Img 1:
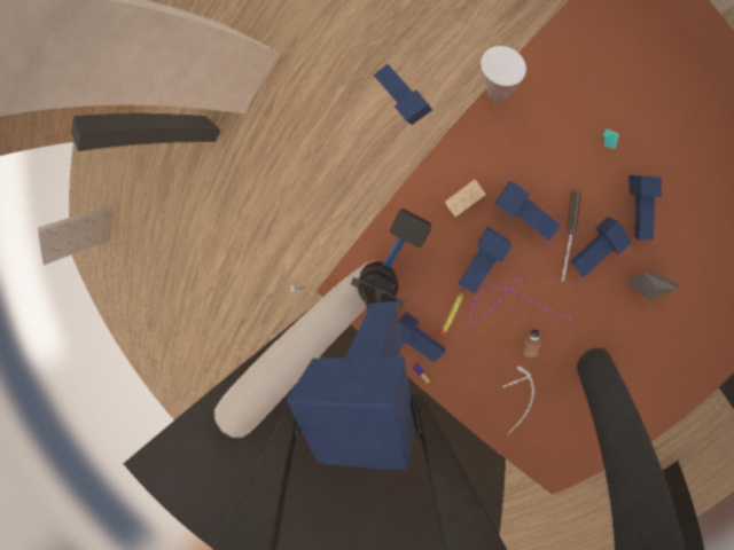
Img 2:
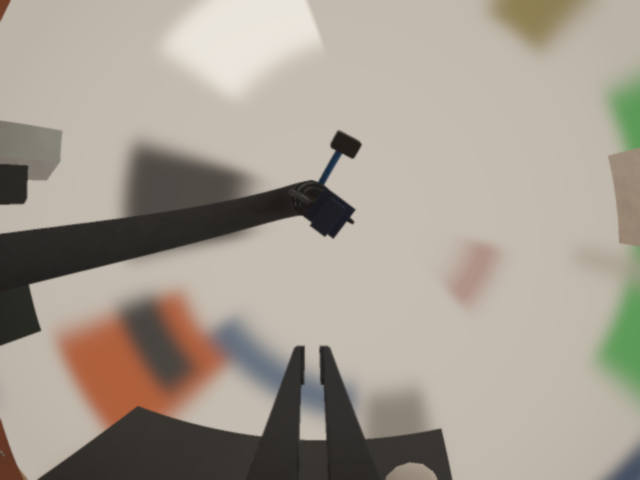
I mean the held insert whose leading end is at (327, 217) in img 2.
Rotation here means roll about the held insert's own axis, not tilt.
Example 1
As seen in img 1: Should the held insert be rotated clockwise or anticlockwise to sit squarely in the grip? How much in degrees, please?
12° clockwise

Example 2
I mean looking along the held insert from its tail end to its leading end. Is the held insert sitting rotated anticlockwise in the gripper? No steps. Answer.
Yes

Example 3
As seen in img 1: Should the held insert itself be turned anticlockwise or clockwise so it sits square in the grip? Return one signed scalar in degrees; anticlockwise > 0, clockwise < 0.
-12

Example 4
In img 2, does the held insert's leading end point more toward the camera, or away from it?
Toward
